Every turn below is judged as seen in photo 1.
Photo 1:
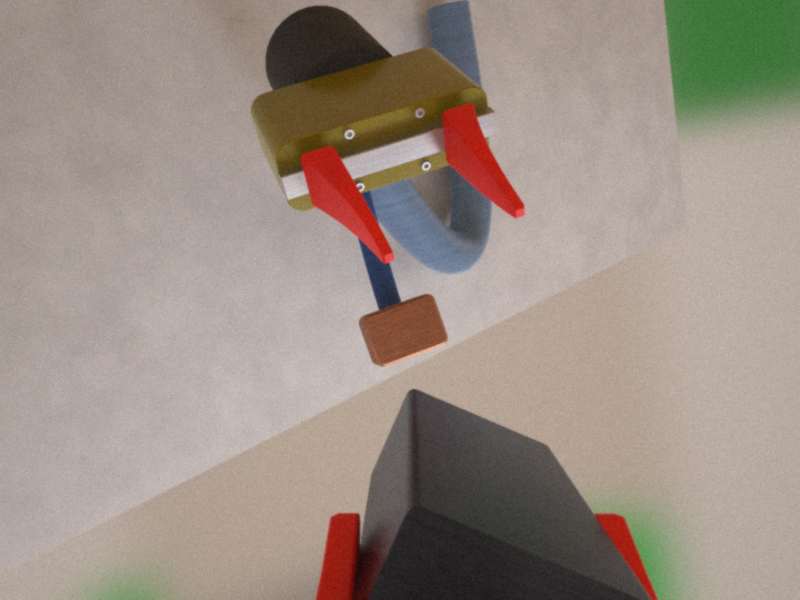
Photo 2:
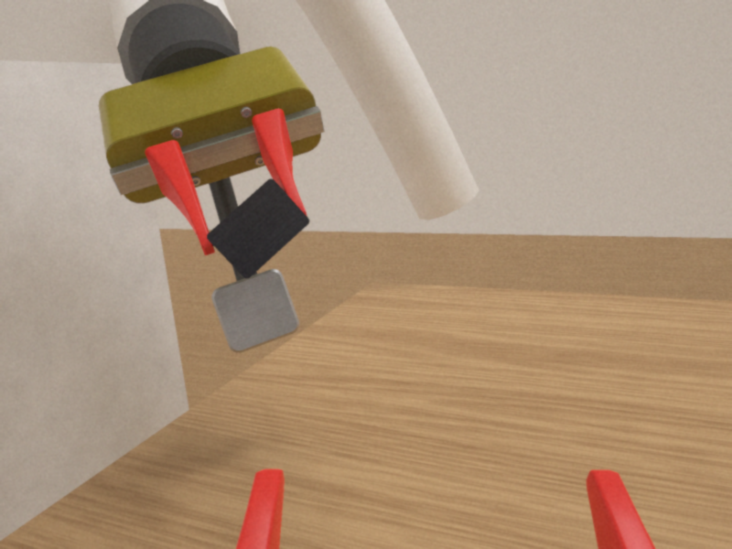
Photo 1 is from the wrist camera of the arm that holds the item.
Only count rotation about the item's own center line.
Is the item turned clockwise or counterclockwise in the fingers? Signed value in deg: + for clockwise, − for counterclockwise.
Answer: 23.5

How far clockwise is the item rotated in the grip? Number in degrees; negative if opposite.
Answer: 23.5

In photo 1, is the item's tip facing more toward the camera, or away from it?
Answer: Away
